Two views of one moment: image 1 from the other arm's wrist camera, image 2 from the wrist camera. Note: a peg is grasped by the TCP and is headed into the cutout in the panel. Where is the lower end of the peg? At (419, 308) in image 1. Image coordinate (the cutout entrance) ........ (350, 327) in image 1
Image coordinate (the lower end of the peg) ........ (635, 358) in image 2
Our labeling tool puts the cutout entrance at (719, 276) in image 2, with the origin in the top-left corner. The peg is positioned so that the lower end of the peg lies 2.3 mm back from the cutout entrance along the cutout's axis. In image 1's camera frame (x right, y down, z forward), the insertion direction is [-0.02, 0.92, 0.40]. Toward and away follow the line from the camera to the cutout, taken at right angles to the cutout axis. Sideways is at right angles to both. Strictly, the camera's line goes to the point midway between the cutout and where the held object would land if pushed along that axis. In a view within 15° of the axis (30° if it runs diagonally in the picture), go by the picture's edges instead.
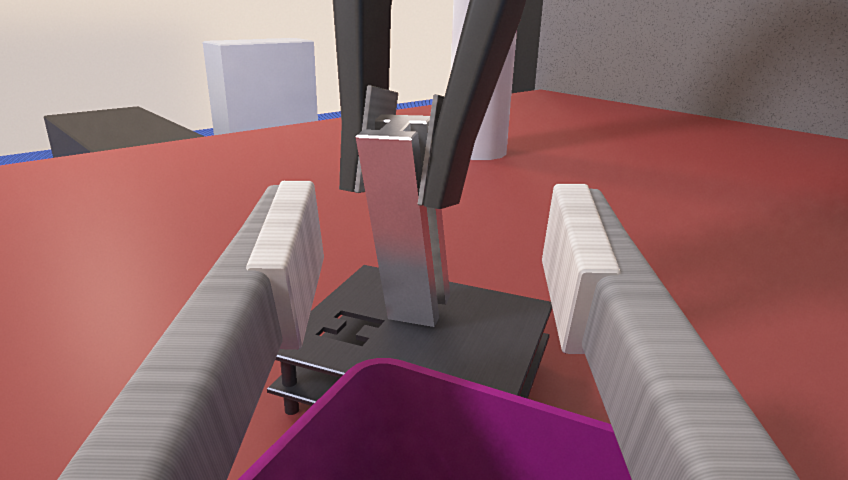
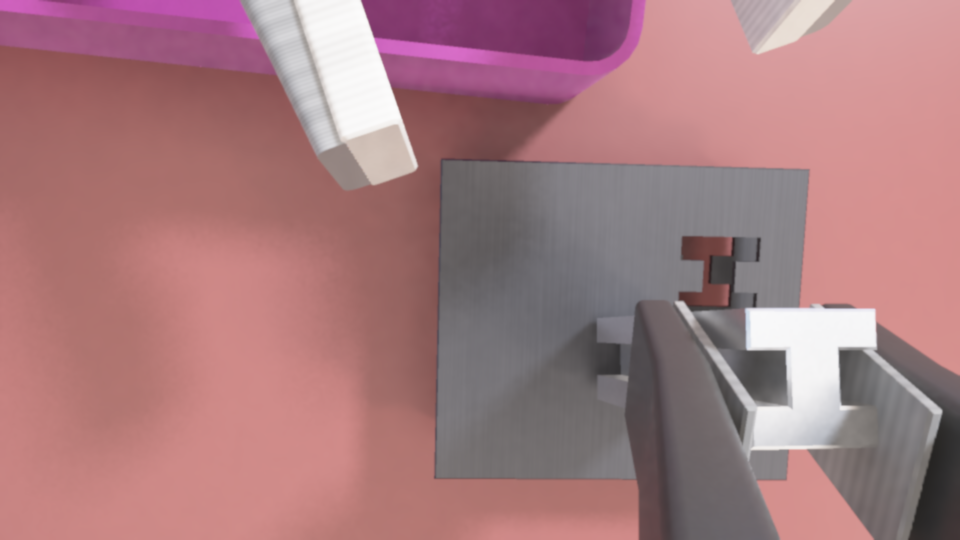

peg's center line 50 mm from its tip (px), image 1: (403, 188)
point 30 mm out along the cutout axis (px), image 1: (348, 250)
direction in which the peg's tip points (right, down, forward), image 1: [0.10, 0.84, 0.53]
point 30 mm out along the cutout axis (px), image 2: (779, 295)
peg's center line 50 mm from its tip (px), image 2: (738, 369)
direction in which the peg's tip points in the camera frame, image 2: [-0.12, 0.08, 0.99]
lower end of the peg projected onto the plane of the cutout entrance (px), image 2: (633, 356)
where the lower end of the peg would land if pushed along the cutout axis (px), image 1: (419, 313)

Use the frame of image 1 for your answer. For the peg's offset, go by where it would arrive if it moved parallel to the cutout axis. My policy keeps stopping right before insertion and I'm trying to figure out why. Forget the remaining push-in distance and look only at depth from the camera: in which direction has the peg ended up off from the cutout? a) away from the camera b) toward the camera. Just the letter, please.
a

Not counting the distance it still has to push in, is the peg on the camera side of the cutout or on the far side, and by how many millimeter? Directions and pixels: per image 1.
On the far side, 8.9 mm.

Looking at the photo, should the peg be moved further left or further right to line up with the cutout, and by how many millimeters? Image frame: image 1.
Further left, 24.9 mm

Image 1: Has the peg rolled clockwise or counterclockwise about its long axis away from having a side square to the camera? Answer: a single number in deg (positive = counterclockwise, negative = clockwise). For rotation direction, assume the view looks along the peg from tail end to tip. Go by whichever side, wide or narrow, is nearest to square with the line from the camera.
-26

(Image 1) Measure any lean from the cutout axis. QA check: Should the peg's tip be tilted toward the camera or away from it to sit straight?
The tip should be tilted 9° toward the camera.

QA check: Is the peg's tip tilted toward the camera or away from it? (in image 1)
The tip is tilted 9° away from the camera.

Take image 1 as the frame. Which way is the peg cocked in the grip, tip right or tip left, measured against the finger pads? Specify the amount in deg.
right, 6°

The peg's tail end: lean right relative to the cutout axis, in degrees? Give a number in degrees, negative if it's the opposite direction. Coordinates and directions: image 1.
-8

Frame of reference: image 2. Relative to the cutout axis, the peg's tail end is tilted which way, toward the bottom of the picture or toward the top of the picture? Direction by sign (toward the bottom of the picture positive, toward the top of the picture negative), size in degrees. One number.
-11
